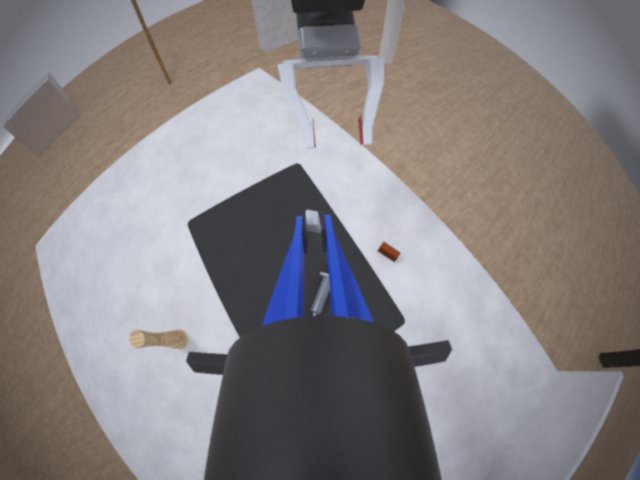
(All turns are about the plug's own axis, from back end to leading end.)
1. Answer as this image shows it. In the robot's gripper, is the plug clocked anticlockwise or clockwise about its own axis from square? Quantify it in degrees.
Clockwise, 18°
